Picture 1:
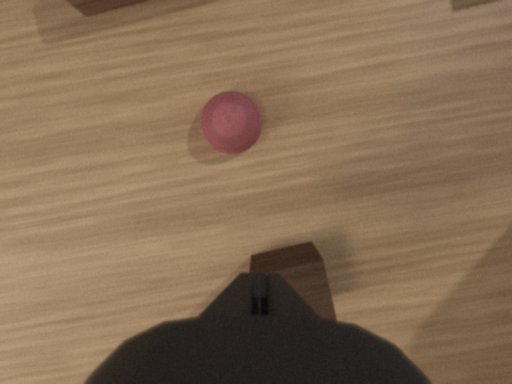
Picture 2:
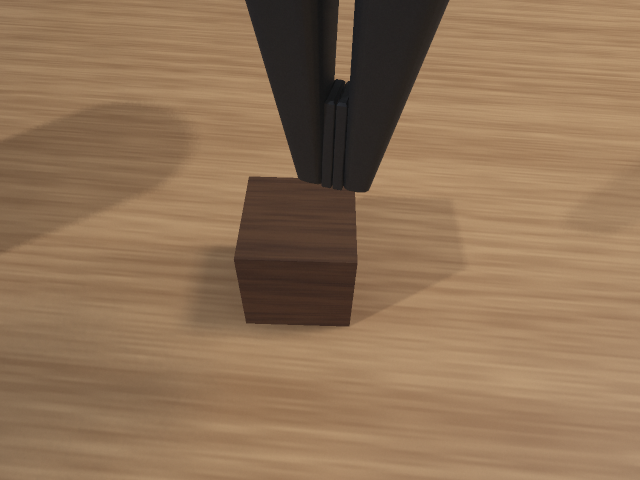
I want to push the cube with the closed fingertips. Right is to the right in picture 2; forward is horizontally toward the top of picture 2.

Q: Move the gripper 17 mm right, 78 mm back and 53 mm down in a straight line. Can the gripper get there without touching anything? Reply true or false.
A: true
